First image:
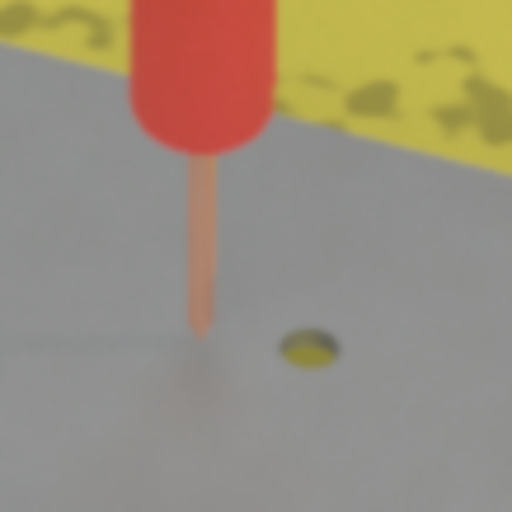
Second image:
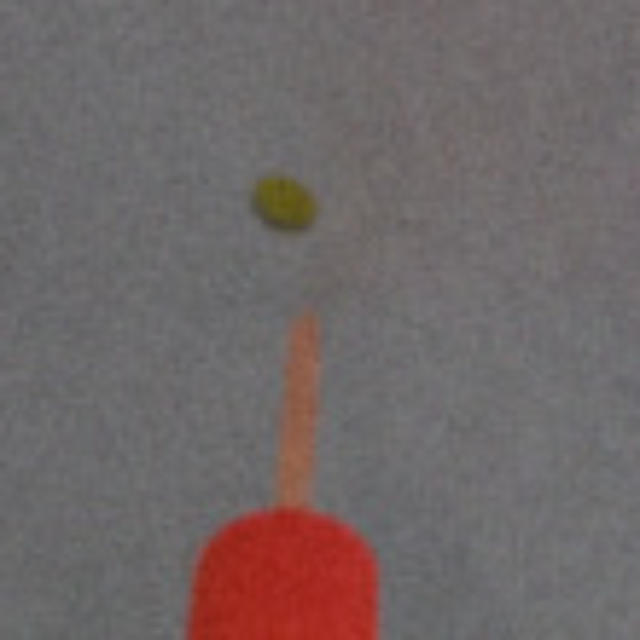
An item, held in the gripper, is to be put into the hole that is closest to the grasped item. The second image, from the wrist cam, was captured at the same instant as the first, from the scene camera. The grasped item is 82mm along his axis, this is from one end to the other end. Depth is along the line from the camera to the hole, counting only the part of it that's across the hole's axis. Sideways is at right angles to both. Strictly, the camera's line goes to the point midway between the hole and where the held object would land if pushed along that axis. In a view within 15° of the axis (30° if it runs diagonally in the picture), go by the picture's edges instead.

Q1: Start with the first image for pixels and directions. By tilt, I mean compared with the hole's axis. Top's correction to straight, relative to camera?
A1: 15° away from the camera.
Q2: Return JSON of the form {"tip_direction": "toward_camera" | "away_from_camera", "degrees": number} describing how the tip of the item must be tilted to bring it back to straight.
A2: {"tip_direction": "toward_camera", "degrees": 15}
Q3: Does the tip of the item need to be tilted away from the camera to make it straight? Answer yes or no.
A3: no
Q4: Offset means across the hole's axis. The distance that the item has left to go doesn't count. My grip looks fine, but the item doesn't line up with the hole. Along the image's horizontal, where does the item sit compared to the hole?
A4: To the left of it.
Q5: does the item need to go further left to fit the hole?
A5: no
